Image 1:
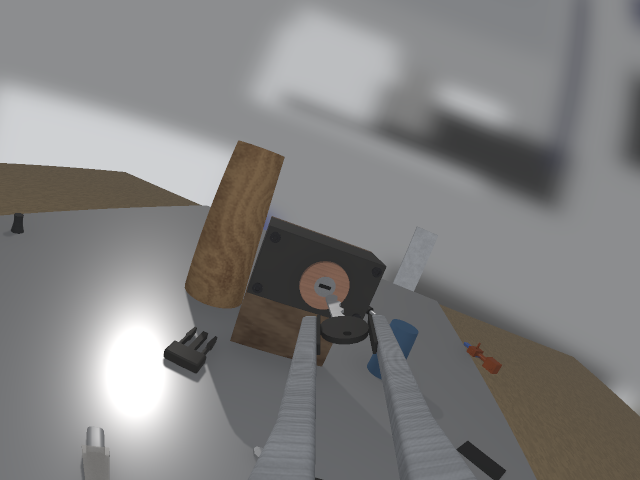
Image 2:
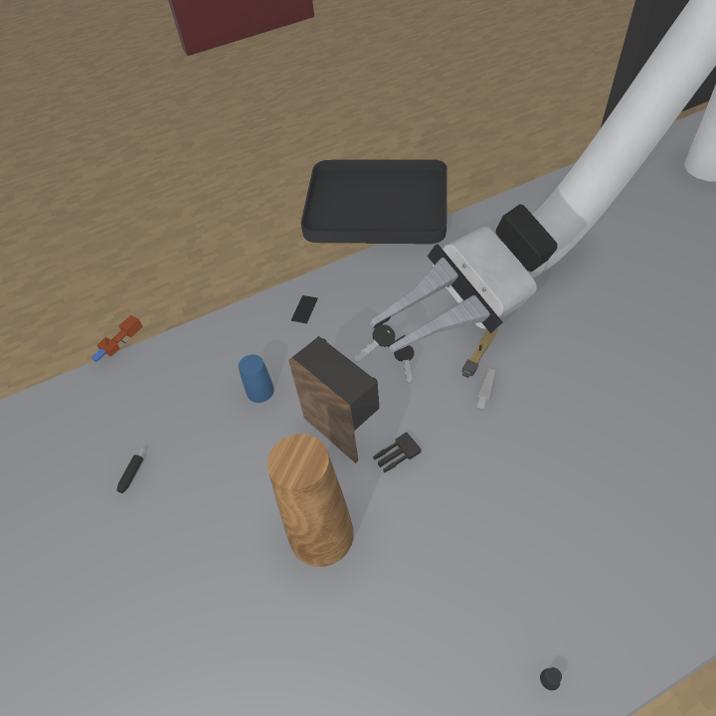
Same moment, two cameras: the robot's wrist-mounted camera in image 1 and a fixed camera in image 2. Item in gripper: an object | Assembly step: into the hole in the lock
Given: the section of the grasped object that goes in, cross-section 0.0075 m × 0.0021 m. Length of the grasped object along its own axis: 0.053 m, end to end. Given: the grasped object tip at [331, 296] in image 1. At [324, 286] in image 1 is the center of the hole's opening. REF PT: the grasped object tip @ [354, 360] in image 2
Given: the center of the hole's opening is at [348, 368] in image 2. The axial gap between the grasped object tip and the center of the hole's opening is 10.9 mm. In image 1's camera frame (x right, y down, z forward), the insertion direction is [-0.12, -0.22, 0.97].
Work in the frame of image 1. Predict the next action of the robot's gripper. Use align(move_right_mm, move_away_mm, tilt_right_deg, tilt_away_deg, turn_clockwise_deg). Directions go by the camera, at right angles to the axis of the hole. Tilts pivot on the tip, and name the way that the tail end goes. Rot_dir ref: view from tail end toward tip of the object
align(-1.5, -2.4, 0, 0, 22)
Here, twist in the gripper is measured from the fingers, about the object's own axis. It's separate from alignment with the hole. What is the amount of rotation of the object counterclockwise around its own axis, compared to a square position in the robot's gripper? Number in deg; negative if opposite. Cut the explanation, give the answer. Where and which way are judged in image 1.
1
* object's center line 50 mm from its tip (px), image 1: [347, 337]
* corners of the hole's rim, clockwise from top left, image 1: [319, 283], [331, 286], [330, 290], [318, 286]
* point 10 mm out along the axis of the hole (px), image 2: [355, 361]
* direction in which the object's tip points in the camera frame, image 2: [-0.71, 0.59, -0.38]
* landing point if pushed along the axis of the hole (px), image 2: [346, 366]
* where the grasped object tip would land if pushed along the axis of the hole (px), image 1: [328, 289]
